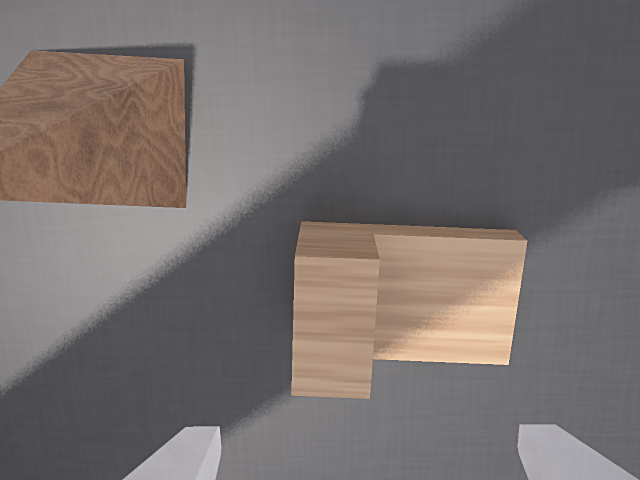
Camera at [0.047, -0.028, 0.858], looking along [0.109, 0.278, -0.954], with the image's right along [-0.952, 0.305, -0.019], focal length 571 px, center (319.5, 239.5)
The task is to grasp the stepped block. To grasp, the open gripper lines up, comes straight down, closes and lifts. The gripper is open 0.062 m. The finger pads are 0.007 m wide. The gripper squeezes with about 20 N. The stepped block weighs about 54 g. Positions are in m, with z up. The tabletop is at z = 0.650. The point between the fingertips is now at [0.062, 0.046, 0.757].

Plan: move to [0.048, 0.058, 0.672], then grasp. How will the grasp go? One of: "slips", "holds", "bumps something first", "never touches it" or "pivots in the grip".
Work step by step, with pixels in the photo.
Open fingertips: [312, 306] and [489, 304]
Their height above the table: 0.022 m
Way in: a finger hits the stepped block at [311, 336].
Answer: bumps something first

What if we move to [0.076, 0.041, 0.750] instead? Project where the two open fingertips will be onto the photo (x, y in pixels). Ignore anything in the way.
[158, 416] and [439, 414]

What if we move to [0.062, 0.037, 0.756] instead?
[206, 401] and [508, 399]

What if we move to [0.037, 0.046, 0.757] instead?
[333, 407] and [639, 405]
